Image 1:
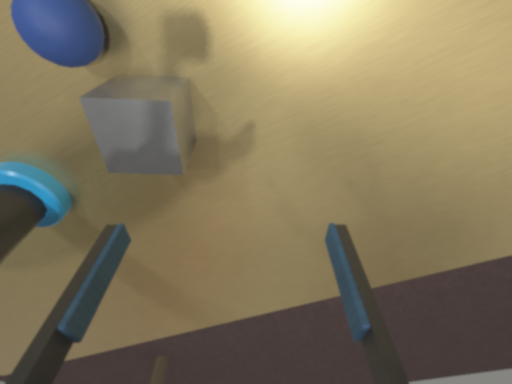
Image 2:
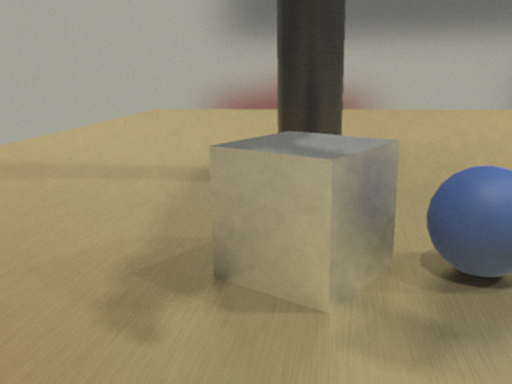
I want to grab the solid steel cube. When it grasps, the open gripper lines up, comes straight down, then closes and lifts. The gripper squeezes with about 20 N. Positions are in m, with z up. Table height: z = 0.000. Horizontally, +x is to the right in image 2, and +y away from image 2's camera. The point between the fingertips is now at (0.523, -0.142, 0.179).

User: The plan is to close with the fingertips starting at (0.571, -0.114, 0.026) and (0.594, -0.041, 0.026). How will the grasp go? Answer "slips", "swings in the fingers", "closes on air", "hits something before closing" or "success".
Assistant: slips
